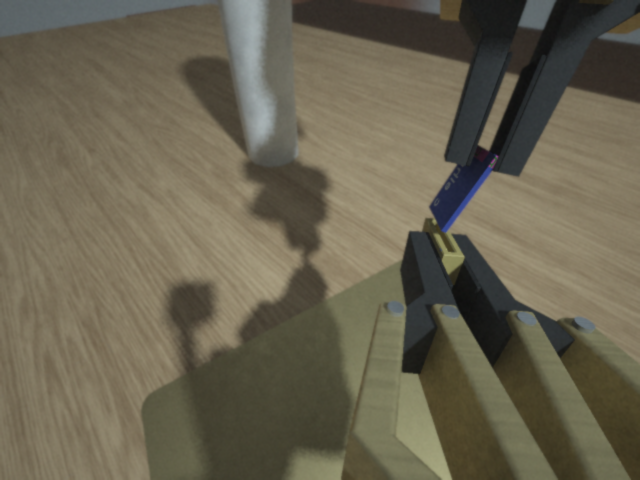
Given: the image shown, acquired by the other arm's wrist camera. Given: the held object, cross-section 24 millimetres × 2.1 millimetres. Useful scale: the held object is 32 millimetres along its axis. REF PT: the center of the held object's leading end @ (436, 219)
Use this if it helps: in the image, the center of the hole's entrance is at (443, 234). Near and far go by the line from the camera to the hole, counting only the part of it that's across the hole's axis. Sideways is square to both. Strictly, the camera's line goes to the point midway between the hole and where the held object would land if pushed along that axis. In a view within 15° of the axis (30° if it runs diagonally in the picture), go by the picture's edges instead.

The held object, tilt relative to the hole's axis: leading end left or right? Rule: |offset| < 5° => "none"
left
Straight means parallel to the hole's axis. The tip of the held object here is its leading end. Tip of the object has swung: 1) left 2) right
1
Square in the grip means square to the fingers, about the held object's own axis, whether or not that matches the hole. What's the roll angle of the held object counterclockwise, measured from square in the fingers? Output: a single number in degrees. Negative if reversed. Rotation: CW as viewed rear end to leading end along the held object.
+15
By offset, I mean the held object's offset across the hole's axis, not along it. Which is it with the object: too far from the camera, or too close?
Too far from the camera, 9 mm.
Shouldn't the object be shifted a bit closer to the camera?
Yes
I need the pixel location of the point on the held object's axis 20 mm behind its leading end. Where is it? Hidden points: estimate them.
(465, 177)
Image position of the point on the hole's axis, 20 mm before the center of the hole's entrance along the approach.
(457, 188)
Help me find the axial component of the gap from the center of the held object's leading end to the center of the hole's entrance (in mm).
2
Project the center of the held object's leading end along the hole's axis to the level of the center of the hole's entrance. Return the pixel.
(435, 223)
